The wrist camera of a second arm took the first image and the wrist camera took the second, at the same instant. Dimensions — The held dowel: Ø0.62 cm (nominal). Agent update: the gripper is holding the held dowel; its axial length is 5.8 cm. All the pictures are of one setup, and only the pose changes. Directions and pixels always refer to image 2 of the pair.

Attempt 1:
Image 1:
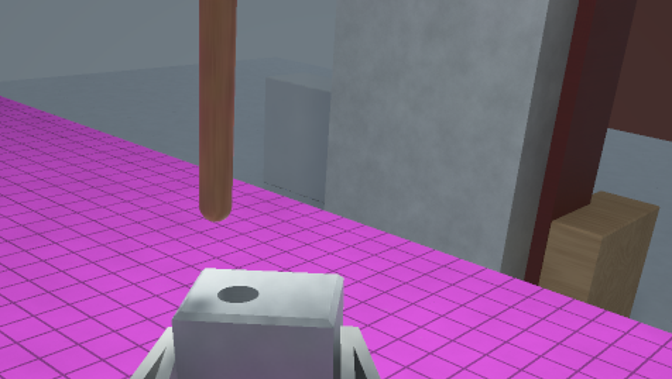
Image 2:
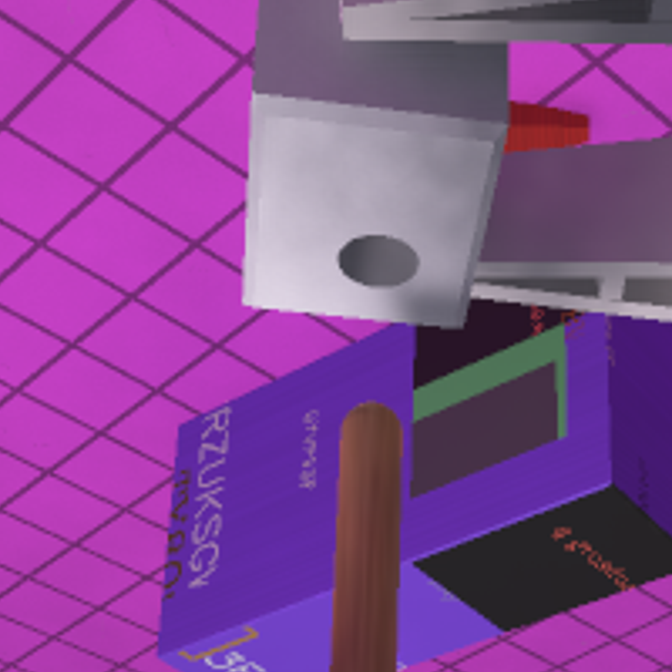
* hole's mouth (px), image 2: (378, 261)
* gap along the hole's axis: 15.4 mm

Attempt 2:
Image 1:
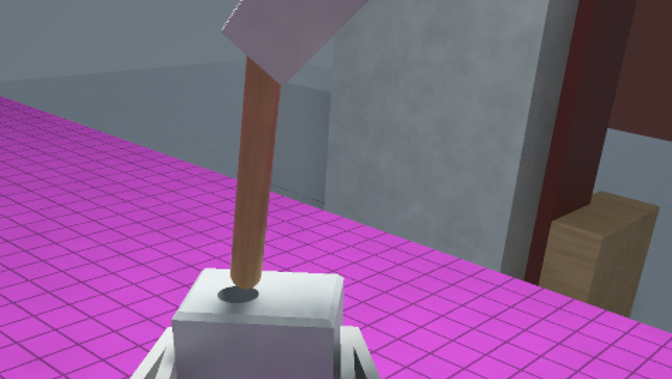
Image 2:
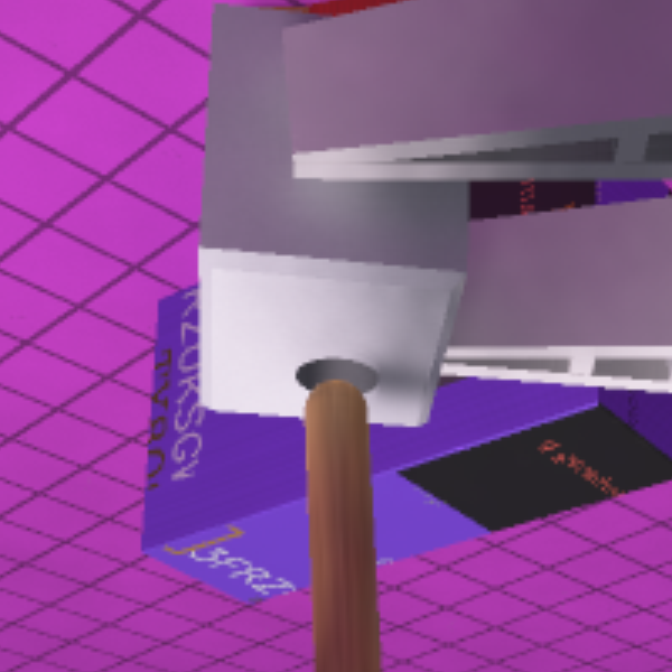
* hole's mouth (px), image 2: (337, 377)
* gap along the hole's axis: 1.6 mm

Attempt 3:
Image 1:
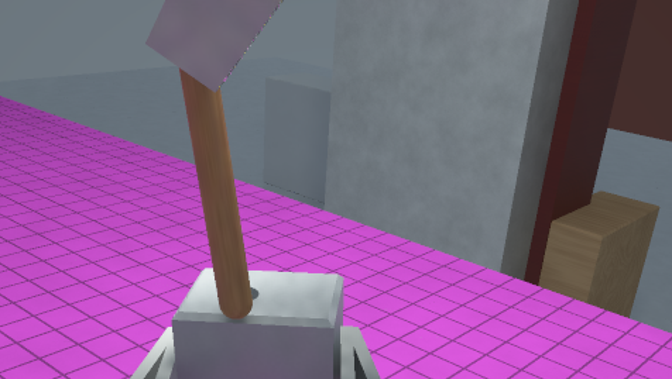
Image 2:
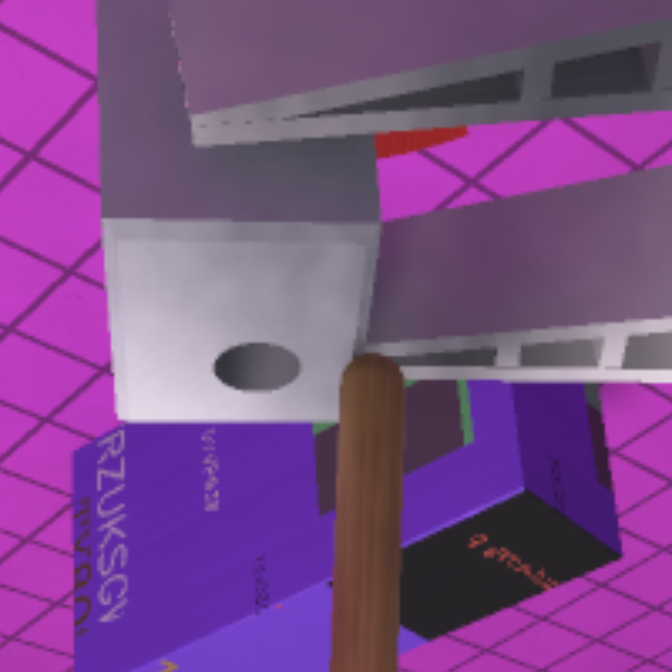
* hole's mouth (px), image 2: (257, 367)
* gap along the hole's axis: 0.2 mm
